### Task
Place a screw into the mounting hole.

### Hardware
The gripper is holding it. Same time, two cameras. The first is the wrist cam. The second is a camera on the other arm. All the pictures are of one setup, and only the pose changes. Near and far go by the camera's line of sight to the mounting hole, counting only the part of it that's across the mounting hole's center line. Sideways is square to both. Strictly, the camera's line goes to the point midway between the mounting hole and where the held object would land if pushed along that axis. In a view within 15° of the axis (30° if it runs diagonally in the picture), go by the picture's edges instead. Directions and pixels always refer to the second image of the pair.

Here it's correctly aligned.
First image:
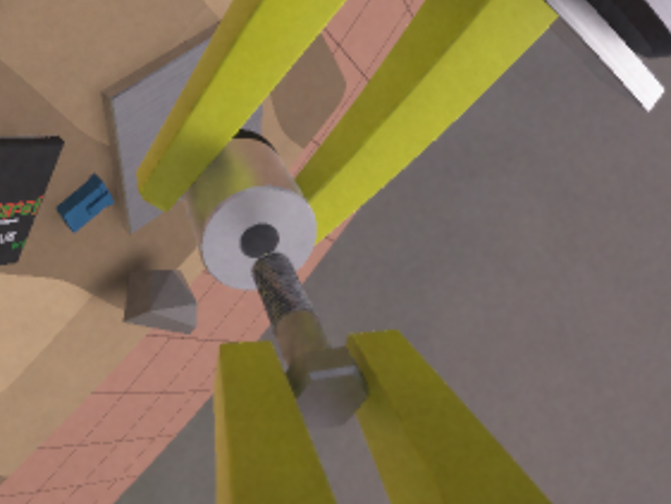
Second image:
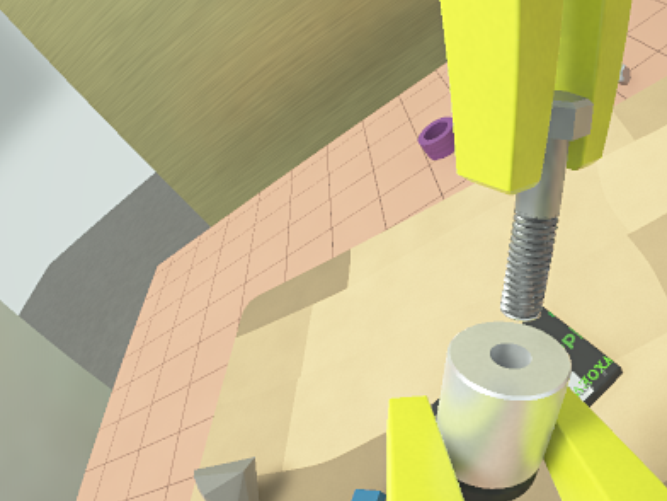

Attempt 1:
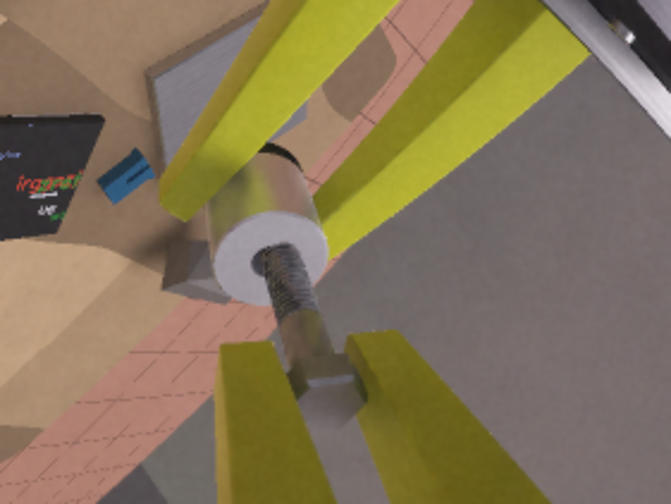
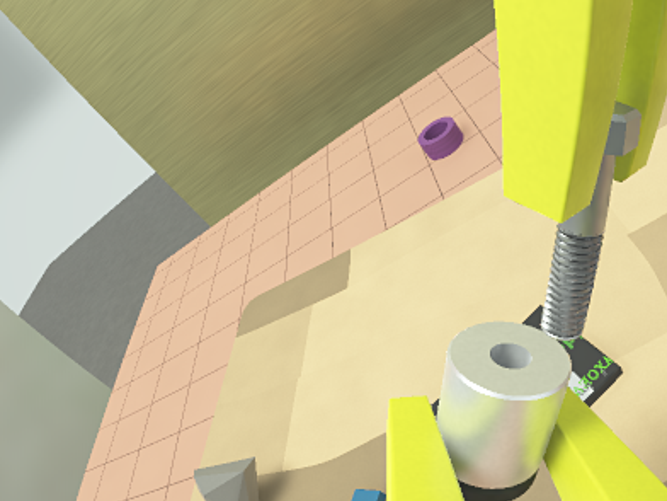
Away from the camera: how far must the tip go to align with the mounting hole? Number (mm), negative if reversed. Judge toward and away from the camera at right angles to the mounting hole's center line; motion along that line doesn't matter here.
2.5

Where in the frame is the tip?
x=561, y=328

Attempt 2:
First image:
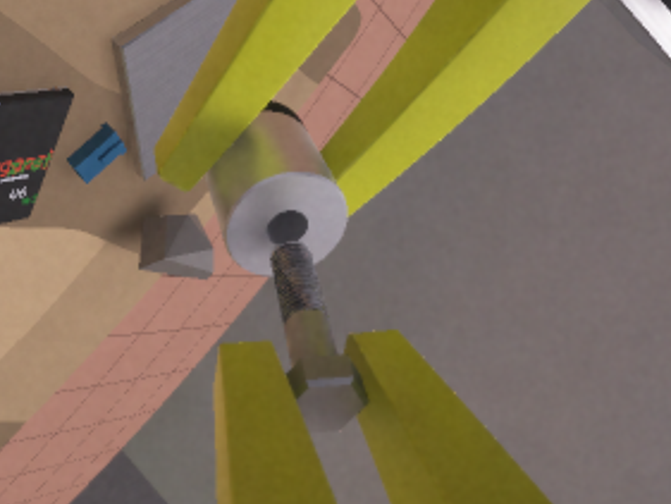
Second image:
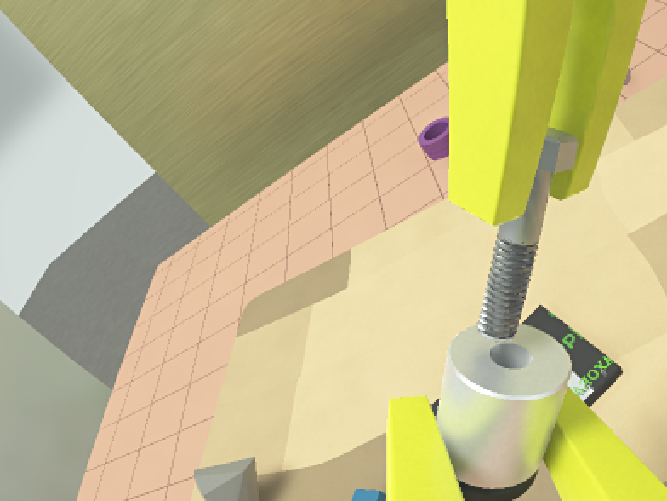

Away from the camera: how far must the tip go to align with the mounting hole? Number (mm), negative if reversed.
-1.4

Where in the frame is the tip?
x=496, y=331

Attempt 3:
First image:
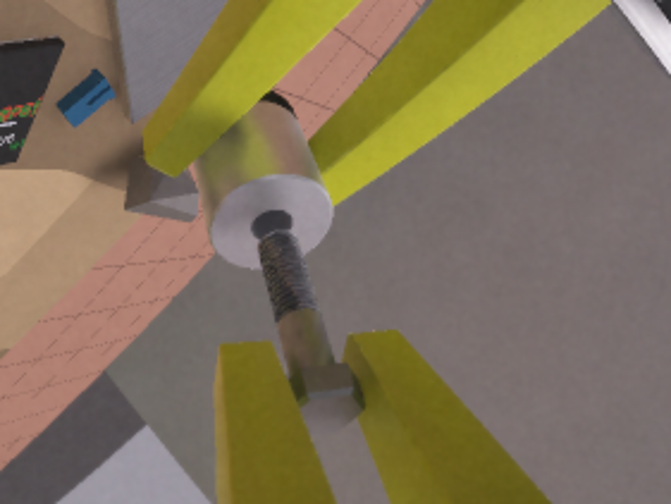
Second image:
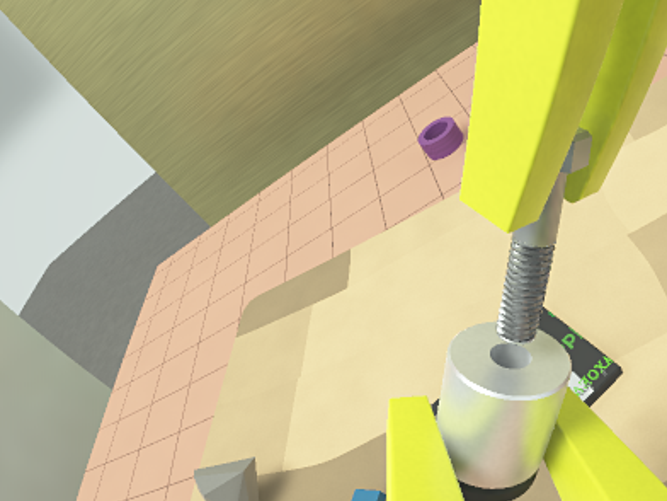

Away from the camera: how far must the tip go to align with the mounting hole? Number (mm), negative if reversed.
0.0

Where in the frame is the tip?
x=515, y=333
